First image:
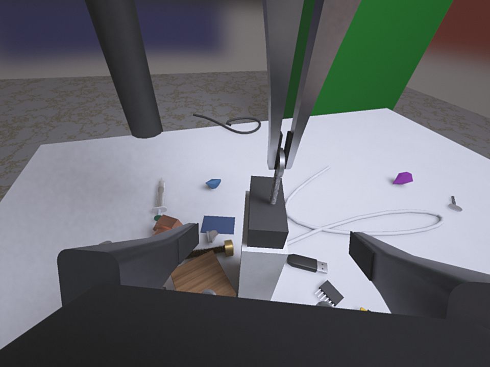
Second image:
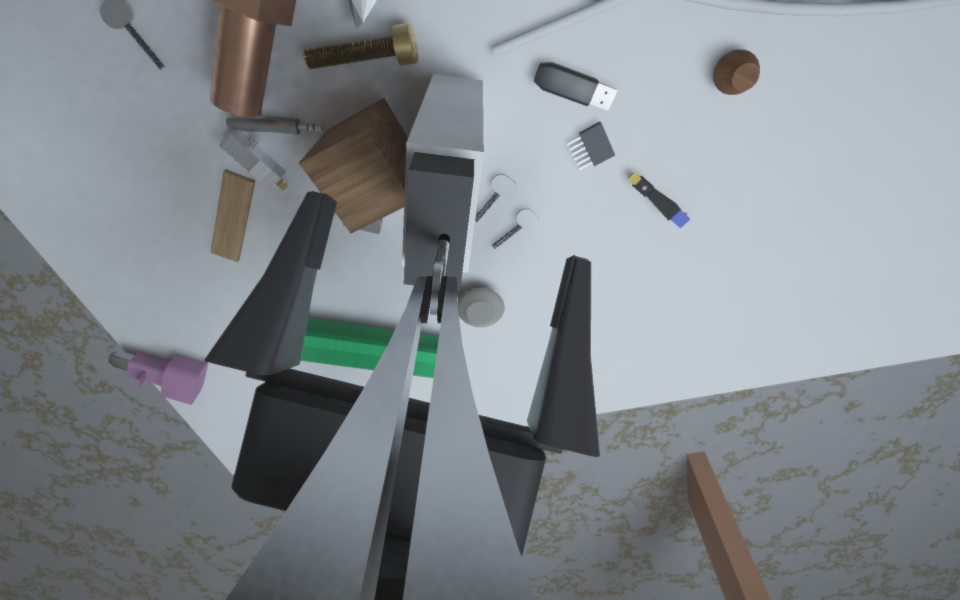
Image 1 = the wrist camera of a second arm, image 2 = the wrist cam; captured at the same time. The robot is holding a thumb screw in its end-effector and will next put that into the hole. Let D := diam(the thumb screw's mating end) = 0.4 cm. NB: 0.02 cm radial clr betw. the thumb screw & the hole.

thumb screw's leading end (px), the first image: (272, 202)
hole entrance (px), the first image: (272, 202)
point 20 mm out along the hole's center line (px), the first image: (277, 177)
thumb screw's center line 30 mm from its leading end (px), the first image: (280, 162)
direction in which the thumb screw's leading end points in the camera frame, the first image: [-0.04, 0.76, 0.65]
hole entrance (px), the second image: (444, 239)
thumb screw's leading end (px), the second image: (443, 244)
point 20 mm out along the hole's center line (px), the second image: (440, 268)
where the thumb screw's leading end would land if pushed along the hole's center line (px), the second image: (443, 242)
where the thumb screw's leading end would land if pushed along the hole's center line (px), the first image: (272, 203)
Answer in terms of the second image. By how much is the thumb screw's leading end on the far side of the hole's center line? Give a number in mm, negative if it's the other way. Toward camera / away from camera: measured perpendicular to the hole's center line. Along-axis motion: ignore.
1.5
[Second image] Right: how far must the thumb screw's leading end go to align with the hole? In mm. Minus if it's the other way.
0.0
